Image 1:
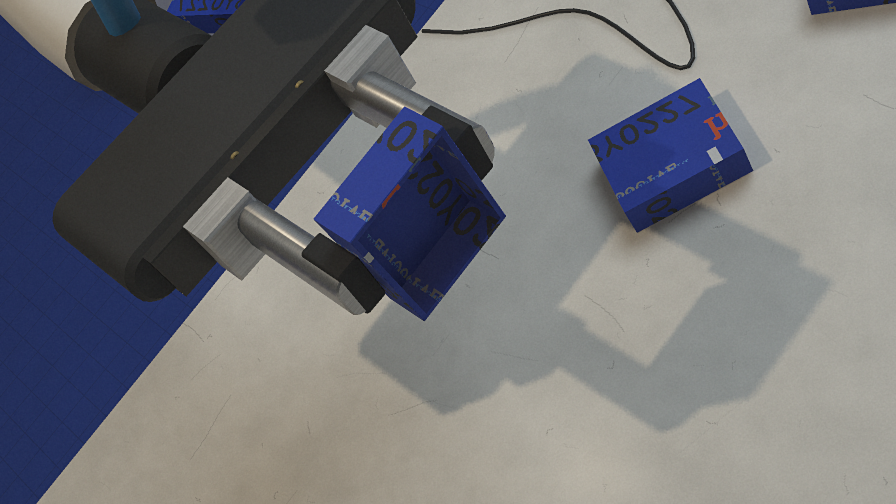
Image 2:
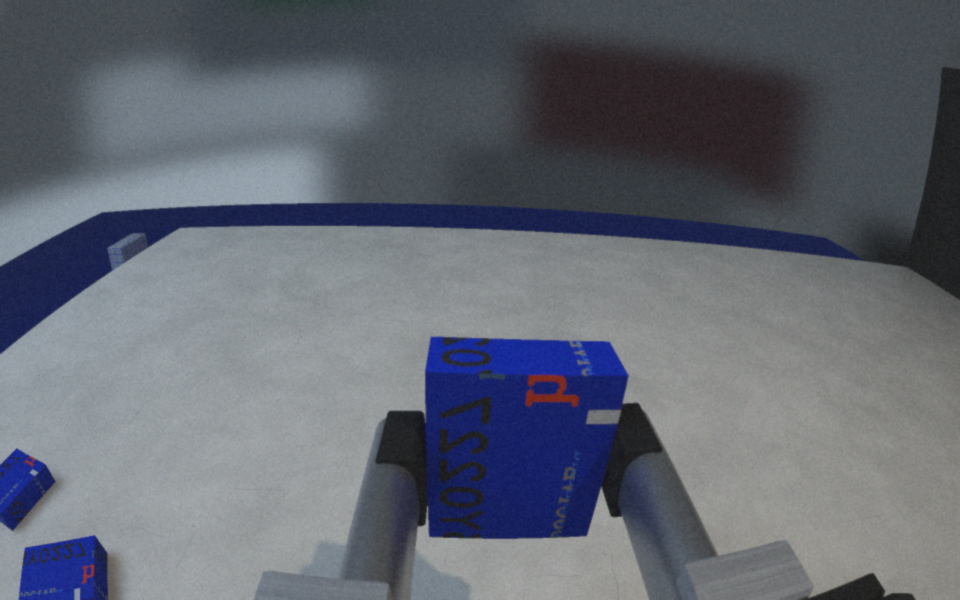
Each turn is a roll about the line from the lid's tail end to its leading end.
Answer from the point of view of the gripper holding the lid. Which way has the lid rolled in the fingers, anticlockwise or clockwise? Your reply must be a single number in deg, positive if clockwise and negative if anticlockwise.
3.4
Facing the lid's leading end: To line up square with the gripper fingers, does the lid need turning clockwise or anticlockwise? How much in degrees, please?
clockwise, 3.4 degrees
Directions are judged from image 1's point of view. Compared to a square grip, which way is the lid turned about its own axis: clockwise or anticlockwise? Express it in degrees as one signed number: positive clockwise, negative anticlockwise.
-3.4
